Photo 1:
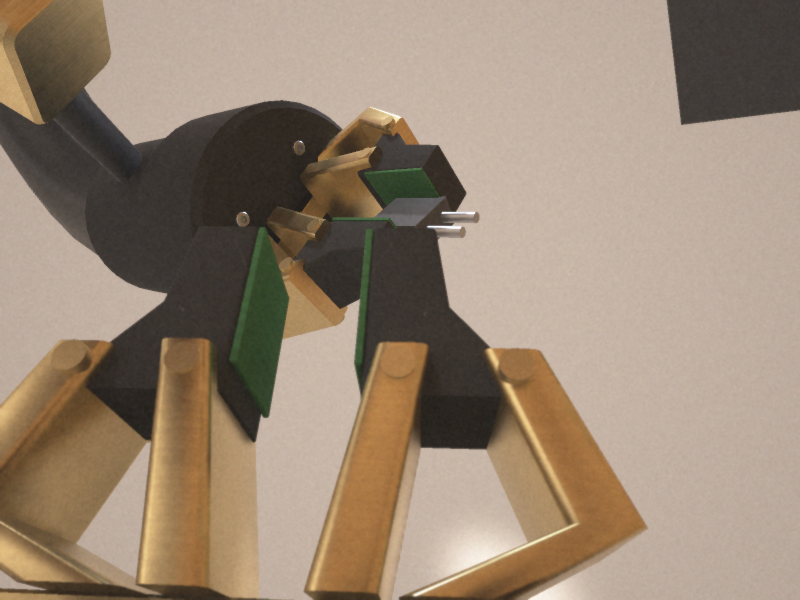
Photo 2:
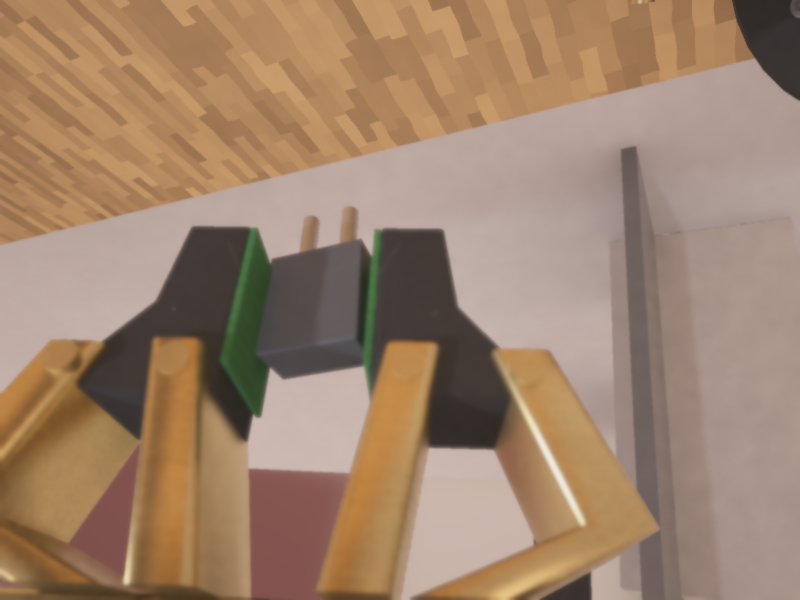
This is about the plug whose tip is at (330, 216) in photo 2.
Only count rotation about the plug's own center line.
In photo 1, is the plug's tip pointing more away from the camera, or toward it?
Toward

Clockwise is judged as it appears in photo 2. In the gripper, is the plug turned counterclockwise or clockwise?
Counterclockwise
